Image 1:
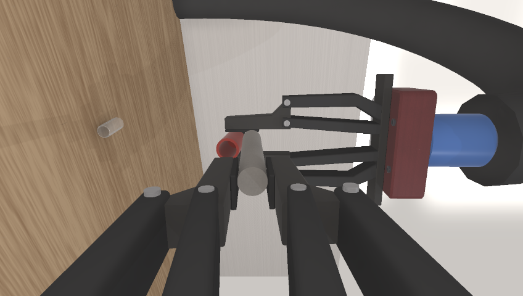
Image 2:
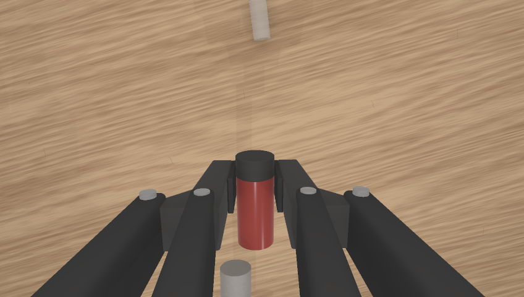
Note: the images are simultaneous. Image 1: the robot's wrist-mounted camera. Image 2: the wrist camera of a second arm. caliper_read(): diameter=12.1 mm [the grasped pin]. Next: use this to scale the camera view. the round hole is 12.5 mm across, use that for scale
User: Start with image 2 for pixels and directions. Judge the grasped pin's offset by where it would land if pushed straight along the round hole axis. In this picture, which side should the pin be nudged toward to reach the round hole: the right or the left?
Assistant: It should be nudged toward the right.
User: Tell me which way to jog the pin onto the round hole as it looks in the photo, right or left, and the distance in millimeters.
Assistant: Right, 8.6 millimeters
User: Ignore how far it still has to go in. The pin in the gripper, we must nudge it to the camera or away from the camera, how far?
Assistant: Away from the camera, 16.8 mm.
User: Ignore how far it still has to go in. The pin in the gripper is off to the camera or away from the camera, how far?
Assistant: To the camera, 16.8 mm.
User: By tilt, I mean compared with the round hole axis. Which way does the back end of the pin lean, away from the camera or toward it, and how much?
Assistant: Toward the camera, 7.4 degrees.
